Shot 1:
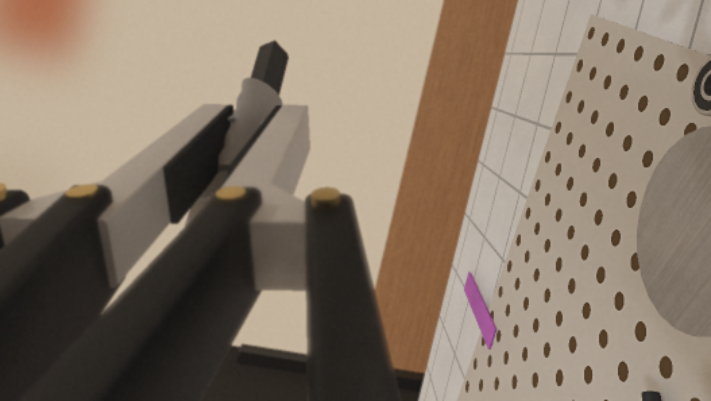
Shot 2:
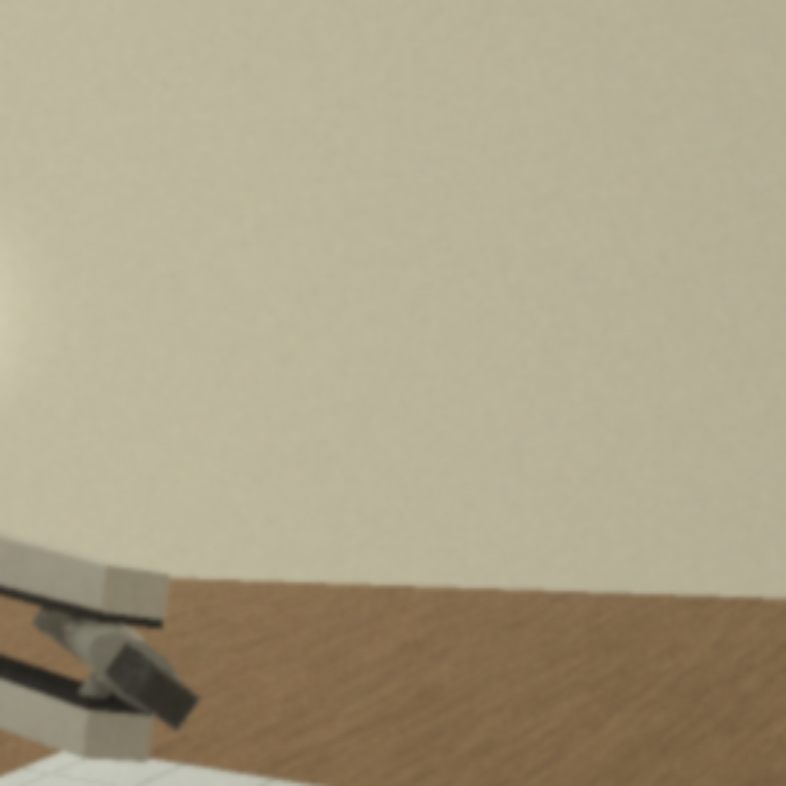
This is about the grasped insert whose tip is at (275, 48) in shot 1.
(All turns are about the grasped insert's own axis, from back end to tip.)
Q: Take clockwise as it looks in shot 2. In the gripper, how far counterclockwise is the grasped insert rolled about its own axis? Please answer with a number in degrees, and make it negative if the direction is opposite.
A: -27
